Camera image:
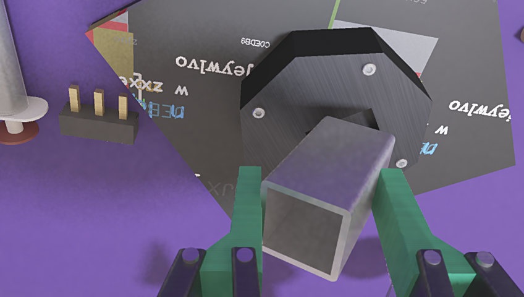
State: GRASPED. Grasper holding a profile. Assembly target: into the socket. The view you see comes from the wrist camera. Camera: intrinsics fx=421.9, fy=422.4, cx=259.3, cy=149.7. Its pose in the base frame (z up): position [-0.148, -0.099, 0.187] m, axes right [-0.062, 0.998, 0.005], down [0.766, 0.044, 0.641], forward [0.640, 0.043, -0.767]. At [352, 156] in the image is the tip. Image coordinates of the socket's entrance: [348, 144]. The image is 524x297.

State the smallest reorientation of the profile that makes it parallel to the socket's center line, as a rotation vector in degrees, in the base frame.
[-30, 8, 0]
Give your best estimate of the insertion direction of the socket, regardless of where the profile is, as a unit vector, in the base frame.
[0.00, 0.00, -1.00]
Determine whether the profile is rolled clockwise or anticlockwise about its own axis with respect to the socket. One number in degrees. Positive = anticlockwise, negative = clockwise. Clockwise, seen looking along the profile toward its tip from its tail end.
-27
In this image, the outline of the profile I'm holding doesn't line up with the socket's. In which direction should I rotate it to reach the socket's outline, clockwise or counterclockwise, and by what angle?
Counterclockwise, 27°.
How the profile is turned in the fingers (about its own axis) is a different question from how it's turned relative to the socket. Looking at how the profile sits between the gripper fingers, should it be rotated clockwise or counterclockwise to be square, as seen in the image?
Counterclockwise
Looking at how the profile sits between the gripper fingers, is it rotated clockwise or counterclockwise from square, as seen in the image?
Clockwise
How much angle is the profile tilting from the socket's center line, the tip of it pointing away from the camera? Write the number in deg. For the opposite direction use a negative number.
19
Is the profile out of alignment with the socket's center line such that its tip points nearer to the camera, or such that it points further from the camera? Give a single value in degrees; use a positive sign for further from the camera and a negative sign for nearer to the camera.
19
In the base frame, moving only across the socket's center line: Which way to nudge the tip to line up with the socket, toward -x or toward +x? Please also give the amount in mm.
+x, 7.7 mm
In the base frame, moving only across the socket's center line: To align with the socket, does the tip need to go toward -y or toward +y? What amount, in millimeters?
+y, 2.6 mm
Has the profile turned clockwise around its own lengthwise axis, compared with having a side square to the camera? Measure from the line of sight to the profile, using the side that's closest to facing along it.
No
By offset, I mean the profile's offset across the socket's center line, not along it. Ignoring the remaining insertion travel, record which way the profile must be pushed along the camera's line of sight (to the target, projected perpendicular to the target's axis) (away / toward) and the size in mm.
Away, 8.1 mm
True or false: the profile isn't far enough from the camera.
True
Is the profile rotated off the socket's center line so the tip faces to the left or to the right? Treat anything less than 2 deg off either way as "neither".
Right
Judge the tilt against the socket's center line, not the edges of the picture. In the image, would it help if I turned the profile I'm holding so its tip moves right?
No
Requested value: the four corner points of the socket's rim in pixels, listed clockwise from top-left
[304, 132], [371, 107], [389, 156], [327, 177]
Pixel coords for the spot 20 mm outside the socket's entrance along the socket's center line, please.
[356, 174]
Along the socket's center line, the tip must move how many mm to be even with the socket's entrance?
17.3 mm
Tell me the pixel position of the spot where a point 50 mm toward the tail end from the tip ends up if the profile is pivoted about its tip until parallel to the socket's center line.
[378, 256]
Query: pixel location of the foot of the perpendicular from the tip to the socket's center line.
[354, 170]
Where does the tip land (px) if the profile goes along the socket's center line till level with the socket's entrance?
[345, 131]
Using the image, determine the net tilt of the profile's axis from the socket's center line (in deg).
31 deg
